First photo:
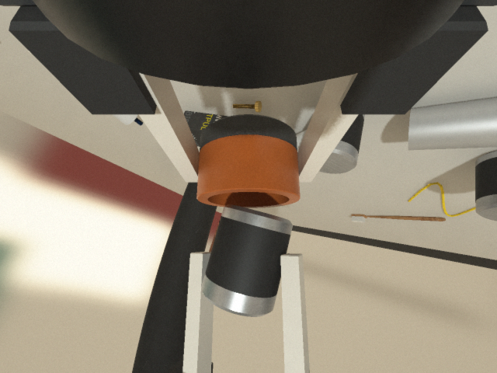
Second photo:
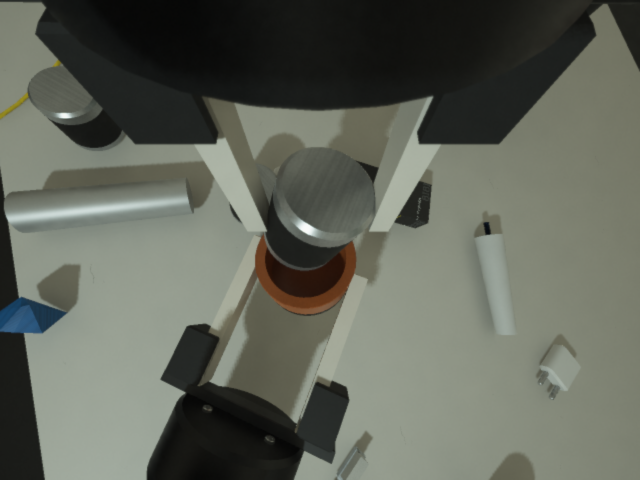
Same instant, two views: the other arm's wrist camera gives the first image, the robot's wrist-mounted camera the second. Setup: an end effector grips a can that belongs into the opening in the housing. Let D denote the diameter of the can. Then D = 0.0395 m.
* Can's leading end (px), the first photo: (258, 212)
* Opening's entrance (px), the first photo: (248, 200)
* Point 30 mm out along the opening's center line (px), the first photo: (248, 260)
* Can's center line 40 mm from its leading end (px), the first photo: (240, 285)
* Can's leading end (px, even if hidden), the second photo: (301, 234)
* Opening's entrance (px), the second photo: (305, 256)
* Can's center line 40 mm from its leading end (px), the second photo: (324, 197)
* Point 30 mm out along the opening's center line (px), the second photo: (302, 235)
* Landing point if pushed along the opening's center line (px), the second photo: (302, 238)
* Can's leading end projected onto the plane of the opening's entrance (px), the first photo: (258, 203)

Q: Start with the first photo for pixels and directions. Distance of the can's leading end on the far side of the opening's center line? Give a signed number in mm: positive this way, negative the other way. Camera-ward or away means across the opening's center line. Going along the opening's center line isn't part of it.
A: +9

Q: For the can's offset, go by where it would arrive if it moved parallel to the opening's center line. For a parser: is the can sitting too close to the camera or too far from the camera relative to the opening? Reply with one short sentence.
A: It is too far from the camera.

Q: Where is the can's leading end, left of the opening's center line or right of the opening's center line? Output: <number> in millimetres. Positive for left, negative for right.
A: -6

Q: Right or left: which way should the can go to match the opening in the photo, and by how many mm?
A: Left, 6 mm

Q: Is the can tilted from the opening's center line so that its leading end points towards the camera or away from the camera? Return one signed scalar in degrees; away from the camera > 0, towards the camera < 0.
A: -5

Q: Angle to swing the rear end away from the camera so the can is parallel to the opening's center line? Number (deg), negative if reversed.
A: -5

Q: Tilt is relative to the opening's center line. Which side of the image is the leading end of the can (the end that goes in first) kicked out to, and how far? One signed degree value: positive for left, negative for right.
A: -15°

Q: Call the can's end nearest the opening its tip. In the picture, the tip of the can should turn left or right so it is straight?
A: left
